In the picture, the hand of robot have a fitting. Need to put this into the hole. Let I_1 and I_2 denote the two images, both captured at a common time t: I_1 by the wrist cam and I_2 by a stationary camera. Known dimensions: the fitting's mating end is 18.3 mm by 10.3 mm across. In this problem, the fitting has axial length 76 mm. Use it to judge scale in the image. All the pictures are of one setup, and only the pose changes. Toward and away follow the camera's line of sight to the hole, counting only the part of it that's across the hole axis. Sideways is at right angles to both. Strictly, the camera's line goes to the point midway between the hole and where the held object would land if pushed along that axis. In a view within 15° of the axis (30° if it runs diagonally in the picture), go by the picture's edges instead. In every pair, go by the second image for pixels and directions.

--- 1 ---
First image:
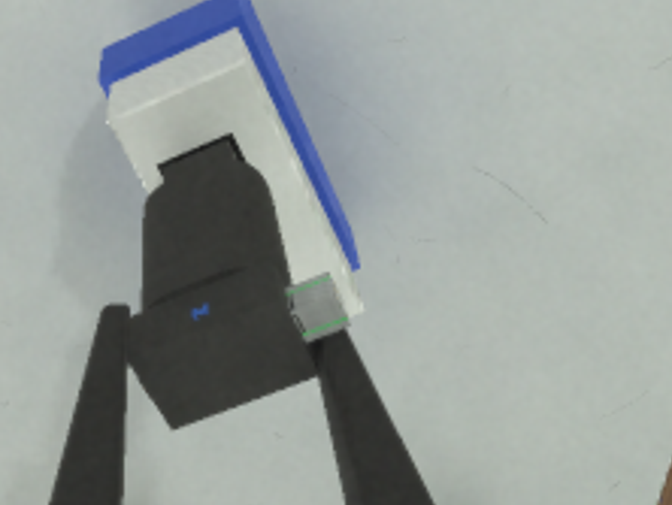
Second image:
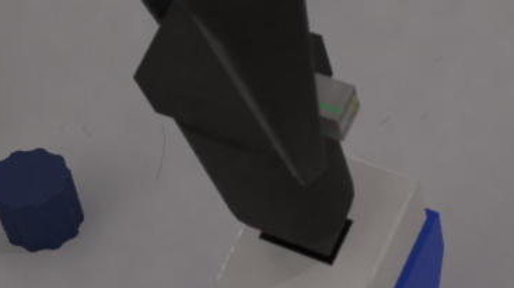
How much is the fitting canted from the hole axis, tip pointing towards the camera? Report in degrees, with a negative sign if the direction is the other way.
0
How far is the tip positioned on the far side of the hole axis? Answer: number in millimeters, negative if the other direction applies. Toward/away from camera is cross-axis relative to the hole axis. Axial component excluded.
0.2
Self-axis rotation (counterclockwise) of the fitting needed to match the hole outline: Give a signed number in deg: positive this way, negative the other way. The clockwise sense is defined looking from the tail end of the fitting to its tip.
0
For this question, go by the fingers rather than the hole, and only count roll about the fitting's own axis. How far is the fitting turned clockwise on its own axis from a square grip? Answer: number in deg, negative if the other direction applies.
-26
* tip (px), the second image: (306, 228)
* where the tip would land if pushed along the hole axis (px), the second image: (306, 228)
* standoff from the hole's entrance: 0.2 mm

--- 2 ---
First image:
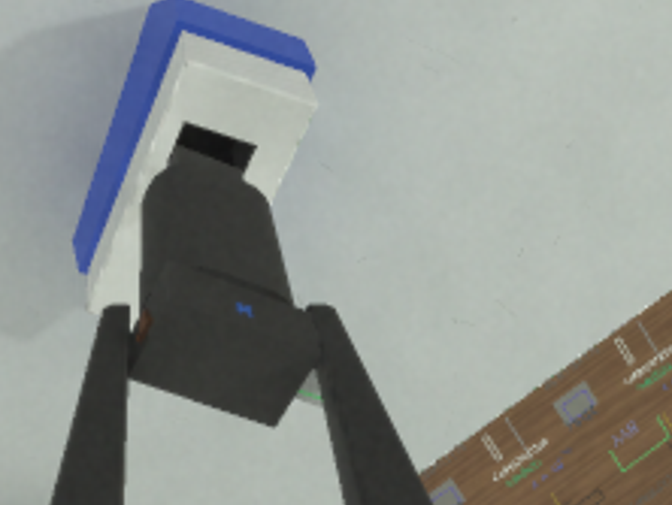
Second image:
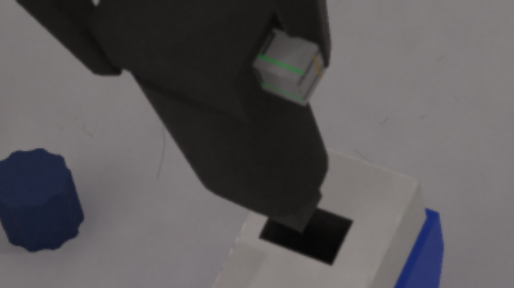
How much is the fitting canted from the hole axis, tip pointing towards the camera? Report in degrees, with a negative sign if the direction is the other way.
0
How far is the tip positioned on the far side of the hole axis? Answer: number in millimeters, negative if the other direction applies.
2.9
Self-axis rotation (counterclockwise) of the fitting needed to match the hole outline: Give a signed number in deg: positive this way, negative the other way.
3
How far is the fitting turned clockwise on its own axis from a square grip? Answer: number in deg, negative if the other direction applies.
23
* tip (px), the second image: (280, 201)
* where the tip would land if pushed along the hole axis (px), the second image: (291, 224)
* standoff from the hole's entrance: 13.5 mm

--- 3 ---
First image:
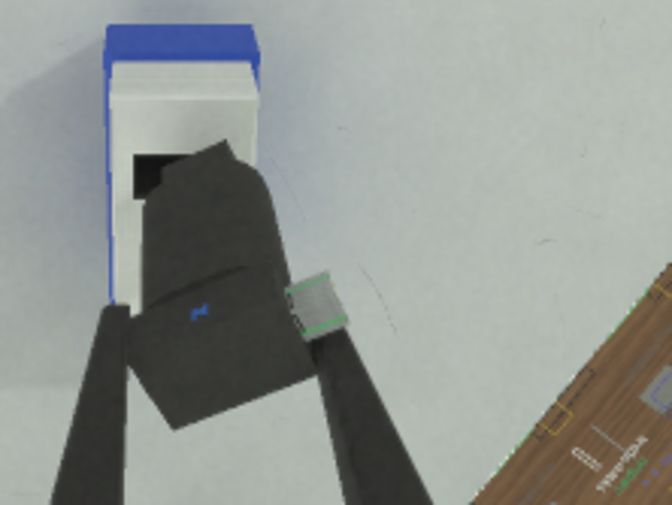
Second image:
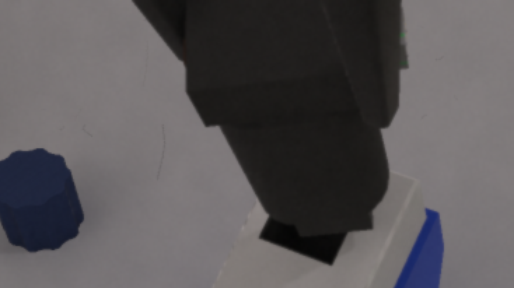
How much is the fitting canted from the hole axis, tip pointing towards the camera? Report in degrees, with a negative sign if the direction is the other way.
0
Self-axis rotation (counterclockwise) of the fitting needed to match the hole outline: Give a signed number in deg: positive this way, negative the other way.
-27
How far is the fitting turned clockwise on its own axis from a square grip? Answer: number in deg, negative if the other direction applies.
-27
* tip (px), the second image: (336, 215)
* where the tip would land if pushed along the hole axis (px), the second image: (339, 222)
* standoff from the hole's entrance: 4.3 mm
